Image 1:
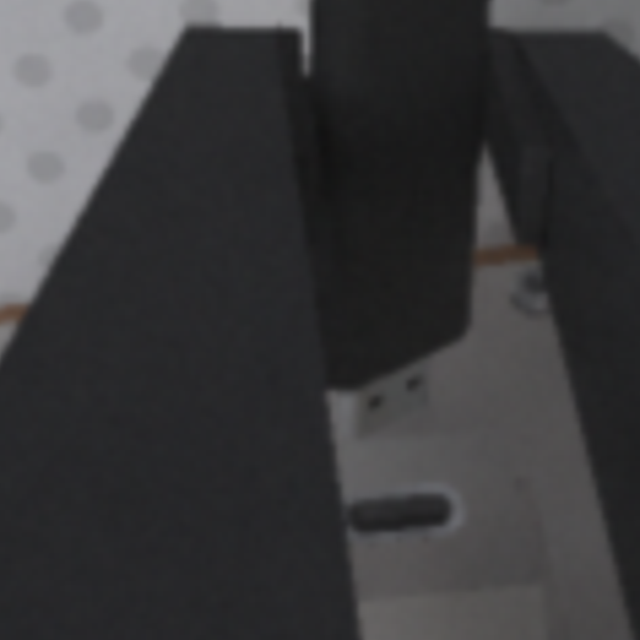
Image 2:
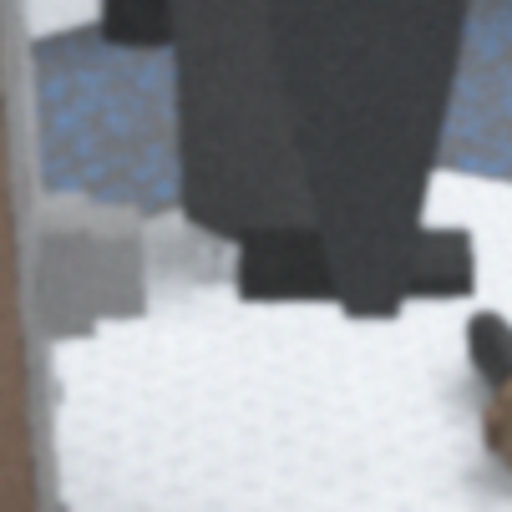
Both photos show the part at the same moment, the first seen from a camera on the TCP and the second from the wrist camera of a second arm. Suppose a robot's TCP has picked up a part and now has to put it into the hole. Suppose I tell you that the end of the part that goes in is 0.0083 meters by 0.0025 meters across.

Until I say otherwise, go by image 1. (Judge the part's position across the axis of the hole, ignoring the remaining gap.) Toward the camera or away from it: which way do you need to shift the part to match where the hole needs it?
Toward
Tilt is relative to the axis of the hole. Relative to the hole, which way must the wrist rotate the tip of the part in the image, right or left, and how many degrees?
Right, 10 degrees
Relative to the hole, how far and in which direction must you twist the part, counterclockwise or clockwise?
Twist it 29° clockwise.
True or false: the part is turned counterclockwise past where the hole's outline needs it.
True
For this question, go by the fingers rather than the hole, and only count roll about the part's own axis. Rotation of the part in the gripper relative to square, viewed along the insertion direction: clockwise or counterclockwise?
Counterclockwise
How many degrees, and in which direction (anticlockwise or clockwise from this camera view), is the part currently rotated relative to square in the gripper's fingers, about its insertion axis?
29°, anticlockwise
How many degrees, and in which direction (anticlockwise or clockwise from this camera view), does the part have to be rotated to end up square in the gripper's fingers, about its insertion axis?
29°, clockwise
